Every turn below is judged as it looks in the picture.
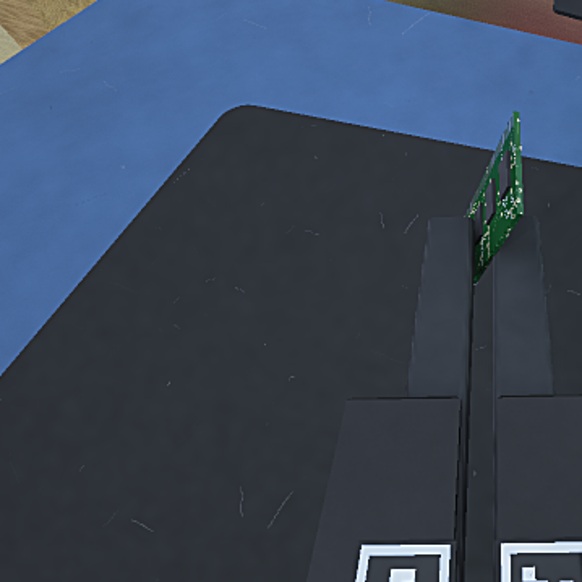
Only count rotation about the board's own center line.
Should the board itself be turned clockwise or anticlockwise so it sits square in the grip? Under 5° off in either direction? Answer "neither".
anticlockwise

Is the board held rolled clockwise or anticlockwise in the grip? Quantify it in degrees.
16.6° clockwise
